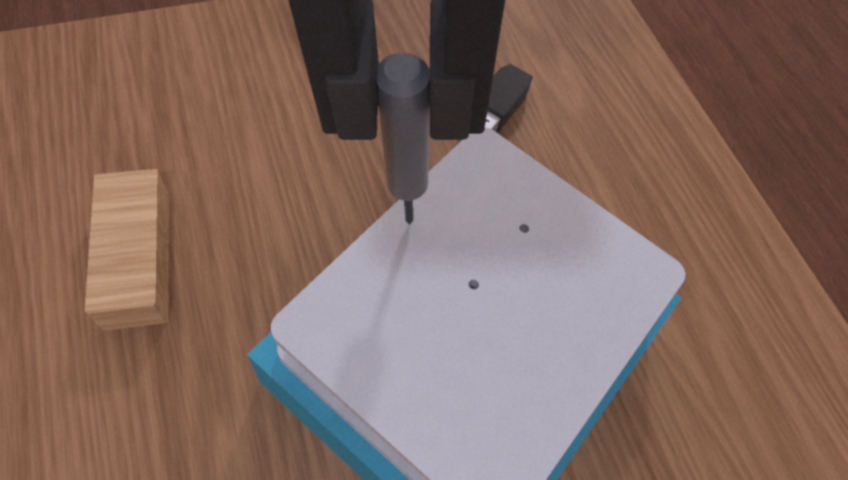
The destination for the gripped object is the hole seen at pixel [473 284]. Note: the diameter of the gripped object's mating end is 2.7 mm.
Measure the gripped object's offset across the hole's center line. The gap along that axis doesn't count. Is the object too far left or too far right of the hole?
left
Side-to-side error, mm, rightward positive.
-23.9 mm
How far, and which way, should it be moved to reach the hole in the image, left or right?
23.9 mm right
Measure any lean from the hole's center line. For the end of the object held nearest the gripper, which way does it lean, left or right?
left
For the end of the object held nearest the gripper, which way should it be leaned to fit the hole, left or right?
right
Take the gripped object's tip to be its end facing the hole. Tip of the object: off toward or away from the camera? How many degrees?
Away, 7°
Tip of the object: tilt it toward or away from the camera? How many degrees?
Toward, 7°
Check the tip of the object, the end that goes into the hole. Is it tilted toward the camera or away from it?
Away from it
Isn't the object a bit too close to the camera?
No
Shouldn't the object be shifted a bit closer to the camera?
Yes
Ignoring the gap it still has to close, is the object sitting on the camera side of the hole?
No
